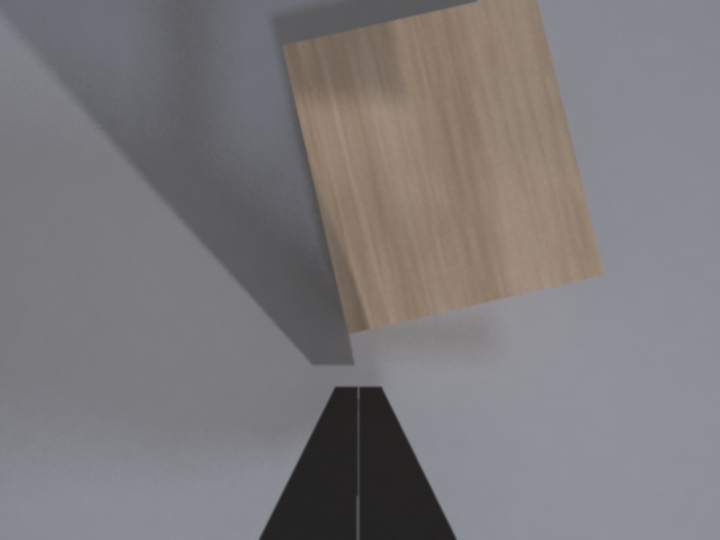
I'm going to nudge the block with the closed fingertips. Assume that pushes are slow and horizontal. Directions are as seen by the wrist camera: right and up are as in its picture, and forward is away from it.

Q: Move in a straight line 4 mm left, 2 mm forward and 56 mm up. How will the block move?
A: It slides, and turns clockwise by about 30° (seen from above).
